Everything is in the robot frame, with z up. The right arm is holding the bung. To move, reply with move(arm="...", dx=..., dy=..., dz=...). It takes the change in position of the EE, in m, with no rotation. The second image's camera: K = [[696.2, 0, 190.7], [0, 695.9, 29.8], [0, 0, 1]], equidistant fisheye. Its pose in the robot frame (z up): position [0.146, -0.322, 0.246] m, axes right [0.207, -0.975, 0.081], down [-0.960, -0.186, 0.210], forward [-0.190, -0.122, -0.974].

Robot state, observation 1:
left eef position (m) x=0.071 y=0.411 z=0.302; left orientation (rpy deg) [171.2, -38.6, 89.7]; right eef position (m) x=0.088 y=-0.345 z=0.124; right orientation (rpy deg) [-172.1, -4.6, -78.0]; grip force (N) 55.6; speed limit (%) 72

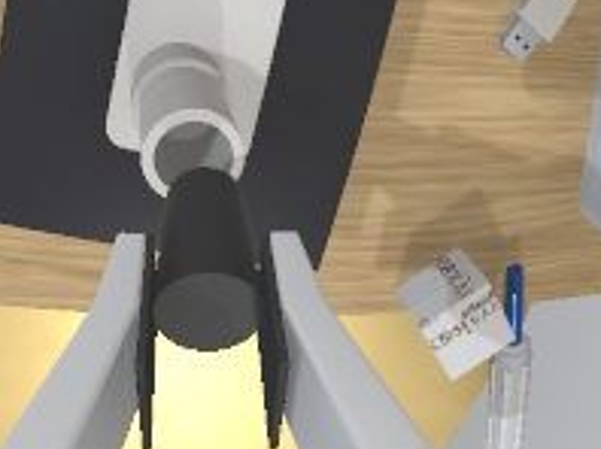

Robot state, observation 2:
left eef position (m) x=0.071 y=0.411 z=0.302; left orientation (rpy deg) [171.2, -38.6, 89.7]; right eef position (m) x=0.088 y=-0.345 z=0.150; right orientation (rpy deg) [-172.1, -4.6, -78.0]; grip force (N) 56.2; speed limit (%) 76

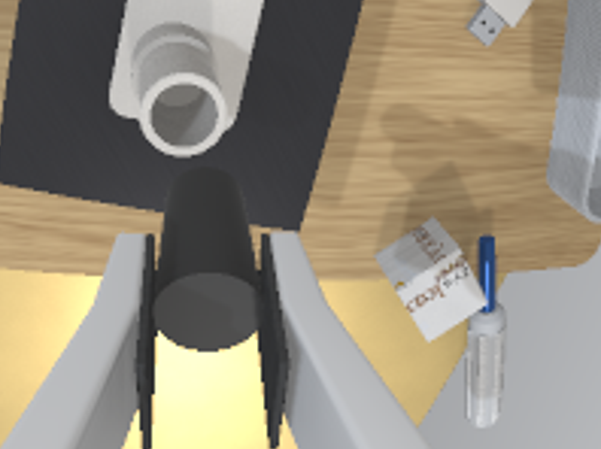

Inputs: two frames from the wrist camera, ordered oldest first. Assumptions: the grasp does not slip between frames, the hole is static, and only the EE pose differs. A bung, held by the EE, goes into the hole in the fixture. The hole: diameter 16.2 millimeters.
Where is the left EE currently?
x=0.071 y=0.411 z=0.302
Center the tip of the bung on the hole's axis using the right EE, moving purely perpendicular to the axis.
move(arm="right", dx=0.003, dy=0.002, dz=0.000)
